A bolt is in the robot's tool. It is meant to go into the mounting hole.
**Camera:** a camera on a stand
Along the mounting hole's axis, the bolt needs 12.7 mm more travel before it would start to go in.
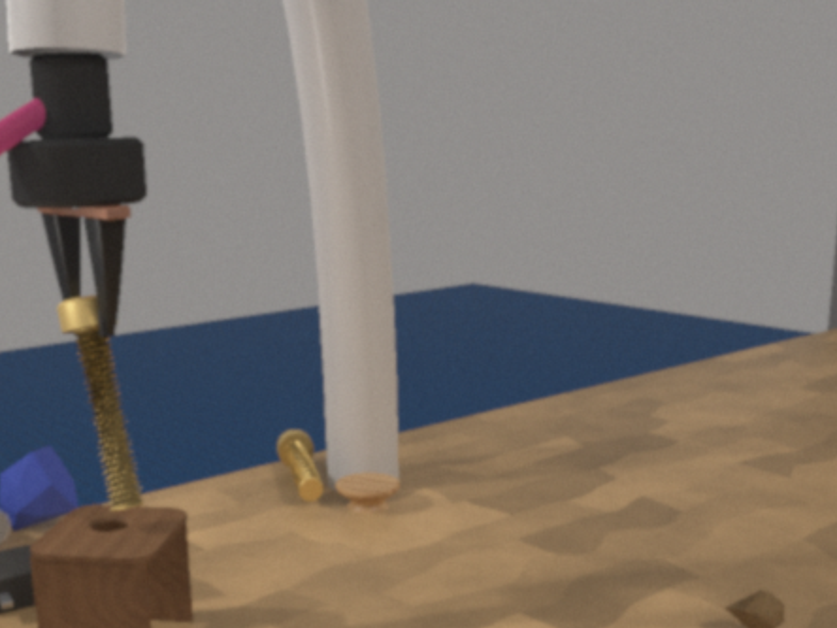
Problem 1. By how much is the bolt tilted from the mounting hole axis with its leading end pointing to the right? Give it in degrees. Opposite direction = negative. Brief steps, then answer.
Leading end at [127, 507]
50 mm back along its center line: [109, 420]
If it were straight, that would be at [120, 421]
The difference has a component of 11.2 px to the left
At about 1.84 px/mm, that's 11.2 / 1.84 = 6.1 mm
Its back end leans asin(6.1 / 50) = 7° that way, so its leading end points to the right
Answer: 7

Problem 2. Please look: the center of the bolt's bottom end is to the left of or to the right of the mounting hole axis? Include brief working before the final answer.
Leading end at [127, 507], mounting hole at [110, 523]
Gap along the axis ≈ 12.7 mm
Pushed straight in, it lands at [129, 528]
Its miss has a component of 19.0 px to the right
Scale that way ≈ 1.8 px/mm
Offset = 19.0 / 1.8 = 10.6 mm
Answer: Right

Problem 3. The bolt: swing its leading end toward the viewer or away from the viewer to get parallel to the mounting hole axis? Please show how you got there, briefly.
If it were straight, the bolt would be seen about 70° from end-on
It's seen about 86° from end-on
Its back end leans 86 - 70 = 16° away from the viewer, so its leading end points toward the viewer
Answer: Away

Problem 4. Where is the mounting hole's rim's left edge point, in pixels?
[91, 525]

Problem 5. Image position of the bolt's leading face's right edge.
[143, 504]

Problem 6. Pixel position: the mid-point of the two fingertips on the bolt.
[91, 331]

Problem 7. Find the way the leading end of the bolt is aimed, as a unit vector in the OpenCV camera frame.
[0.20, 0.98, 0.01]

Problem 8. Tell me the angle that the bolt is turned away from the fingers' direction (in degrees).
17°

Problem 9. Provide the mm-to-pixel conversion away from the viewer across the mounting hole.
0.6
